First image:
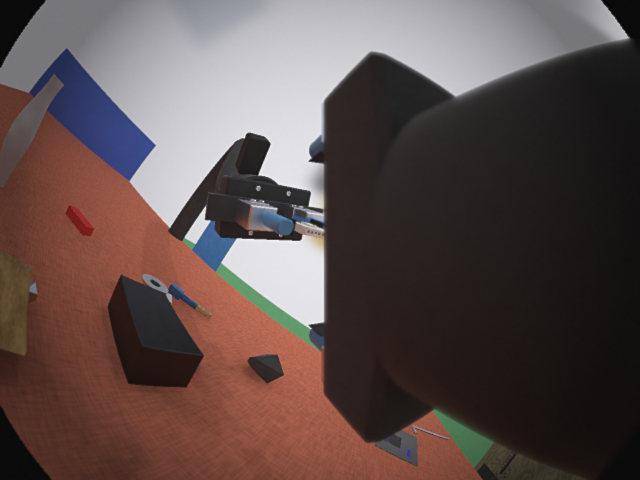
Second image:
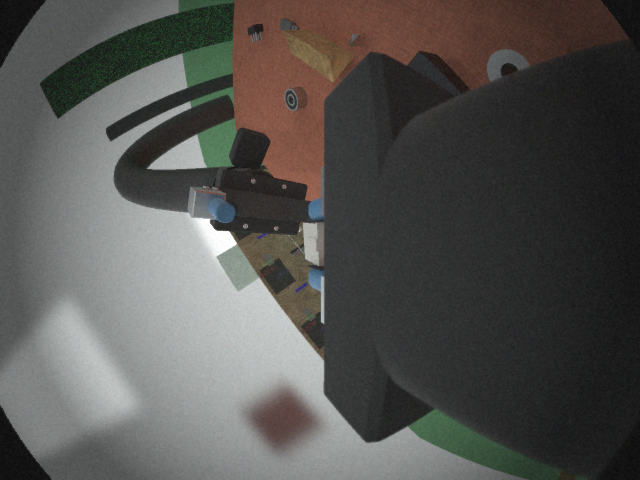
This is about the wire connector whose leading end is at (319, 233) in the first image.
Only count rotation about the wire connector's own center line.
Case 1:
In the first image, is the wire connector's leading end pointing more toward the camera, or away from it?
toward
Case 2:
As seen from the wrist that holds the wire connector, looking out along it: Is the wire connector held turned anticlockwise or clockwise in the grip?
anticlockwise
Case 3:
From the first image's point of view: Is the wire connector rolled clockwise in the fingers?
yes
